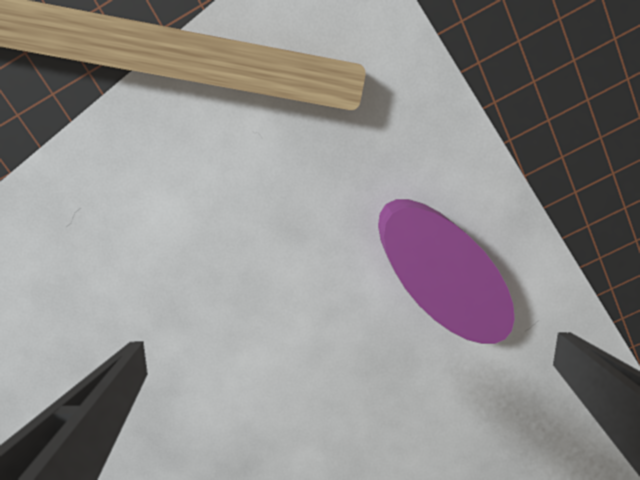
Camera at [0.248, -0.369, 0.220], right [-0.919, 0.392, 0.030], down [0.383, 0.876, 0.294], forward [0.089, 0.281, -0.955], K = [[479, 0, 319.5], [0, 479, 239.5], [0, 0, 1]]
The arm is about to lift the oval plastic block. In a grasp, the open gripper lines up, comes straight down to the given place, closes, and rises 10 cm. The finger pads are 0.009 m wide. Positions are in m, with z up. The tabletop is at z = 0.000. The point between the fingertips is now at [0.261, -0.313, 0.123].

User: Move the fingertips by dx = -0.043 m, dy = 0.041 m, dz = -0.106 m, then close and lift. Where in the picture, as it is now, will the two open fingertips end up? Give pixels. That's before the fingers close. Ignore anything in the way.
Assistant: [349, 272] and [553, 269]

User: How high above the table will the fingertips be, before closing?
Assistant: 0.016 m

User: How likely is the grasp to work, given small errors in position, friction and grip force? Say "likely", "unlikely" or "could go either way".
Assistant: could go either way
